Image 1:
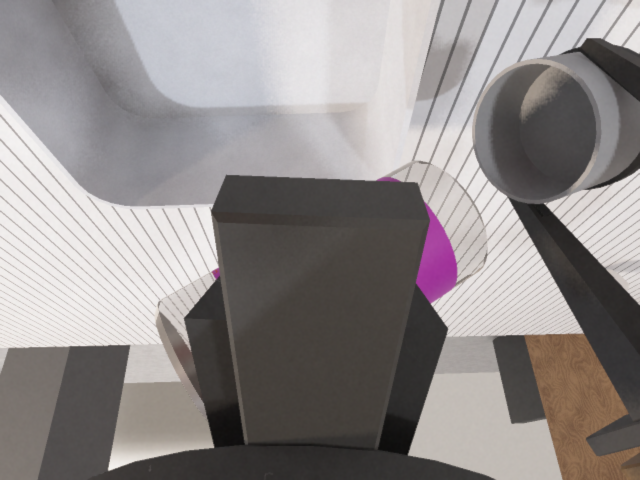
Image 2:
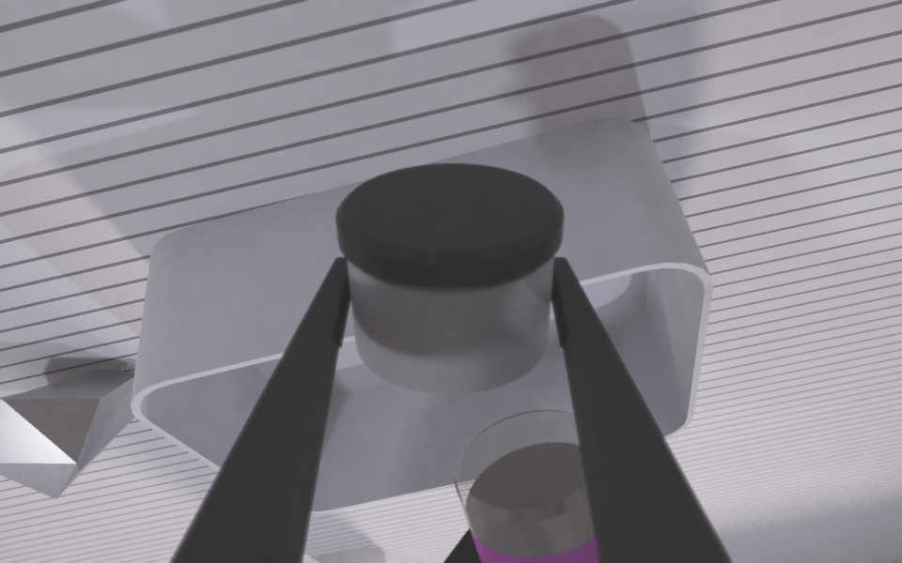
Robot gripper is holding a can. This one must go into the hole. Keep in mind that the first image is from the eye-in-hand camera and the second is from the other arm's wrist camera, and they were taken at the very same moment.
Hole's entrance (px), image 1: (527, 135)
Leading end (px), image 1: (443, 216)
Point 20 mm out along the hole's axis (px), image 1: (481, 147)
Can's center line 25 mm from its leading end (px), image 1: (377, 256)
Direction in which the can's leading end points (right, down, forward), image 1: [0.84, -0.48, 0.24]
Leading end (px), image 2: (529, 455)
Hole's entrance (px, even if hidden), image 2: (451, 333)
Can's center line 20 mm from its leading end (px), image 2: (547, 516)
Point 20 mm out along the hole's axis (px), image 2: (452, 401)
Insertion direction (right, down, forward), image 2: [-0.01, -0.86, -0.51]
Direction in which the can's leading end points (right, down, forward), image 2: [-0.27, -0.87, -0.41]
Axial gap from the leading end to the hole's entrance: 30.6 mm
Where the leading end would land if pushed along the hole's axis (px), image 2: (535, 352)
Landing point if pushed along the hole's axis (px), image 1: (511, 192)
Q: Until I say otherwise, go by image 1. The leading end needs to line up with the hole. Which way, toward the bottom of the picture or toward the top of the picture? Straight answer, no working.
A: Up
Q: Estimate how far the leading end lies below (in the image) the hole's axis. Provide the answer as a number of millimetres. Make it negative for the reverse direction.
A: +16.2
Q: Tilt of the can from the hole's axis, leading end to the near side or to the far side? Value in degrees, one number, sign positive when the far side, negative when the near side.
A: -10
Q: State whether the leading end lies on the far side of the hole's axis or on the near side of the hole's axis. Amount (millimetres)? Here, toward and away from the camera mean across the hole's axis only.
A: Far side, 11.6 mm
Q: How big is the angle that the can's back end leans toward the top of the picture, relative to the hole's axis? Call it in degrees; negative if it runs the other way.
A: -12
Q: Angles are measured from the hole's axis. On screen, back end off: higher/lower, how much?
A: Lower, 12°
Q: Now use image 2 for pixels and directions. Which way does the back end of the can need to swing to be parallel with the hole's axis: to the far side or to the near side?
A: Far side
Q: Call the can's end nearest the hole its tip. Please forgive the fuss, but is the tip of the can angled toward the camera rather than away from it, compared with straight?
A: No
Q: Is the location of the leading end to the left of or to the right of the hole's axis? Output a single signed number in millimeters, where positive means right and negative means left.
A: +18.8
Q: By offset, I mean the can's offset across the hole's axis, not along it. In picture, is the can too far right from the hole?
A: Yes
